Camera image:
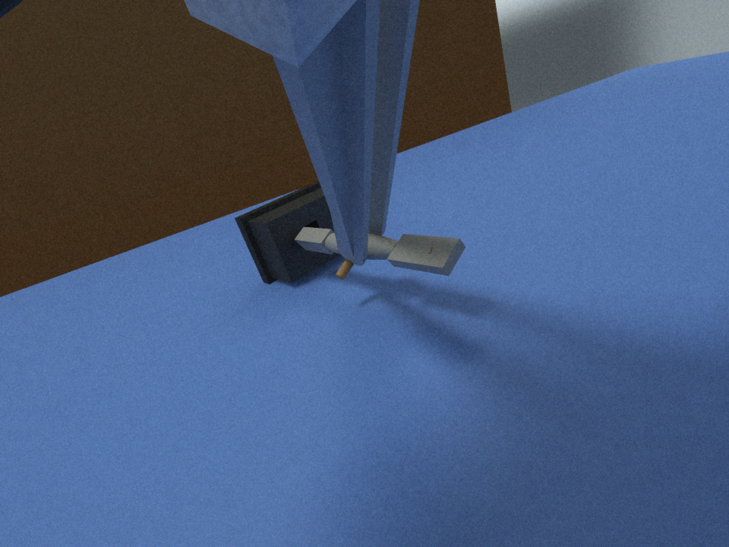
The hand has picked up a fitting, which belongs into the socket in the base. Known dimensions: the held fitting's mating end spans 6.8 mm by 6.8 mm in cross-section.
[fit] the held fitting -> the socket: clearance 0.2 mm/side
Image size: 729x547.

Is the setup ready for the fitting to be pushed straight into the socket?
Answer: No. Roll the fitting 26° clockwise, as seen from its tail end. Move the fitting 4 mm toward the top of the picture and 6 mm to the far side. Then guide it straight in.

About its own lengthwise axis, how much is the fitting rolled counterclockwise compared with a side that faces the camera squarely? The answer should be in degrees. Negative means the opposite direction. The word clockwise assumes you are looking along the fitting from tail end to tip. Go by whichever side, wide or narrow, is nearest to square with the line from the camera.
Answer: -33
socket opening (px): (313, 230)
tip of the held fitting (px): (304, 238)
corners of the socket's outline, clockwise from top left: (303, 226), (316, 219), (322, 235), (309, 242)
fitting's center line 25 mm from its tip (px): (338, 242)
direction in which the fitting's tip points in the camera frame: [-0.62, -0.13, 0.77]
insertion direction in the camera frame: [-0.62, -0.13, 0.77]

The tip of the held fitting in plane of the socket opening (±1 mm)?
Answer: no
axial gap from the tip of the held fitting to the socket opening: 3 mm
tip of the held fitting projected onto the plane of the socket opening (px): (300, 238)
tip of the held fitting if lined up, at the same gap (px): (316, 231)
